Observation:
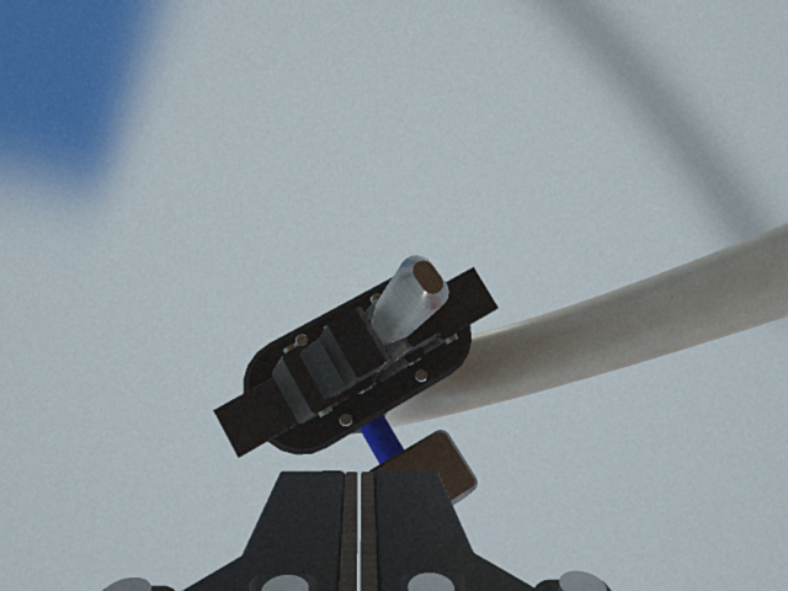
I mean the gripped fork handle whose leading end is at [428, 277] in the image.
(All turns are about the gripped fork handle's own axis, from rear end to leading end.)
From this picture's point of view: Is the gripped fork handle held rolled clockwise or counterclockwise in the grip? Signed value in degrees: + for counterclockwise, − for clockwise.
+6
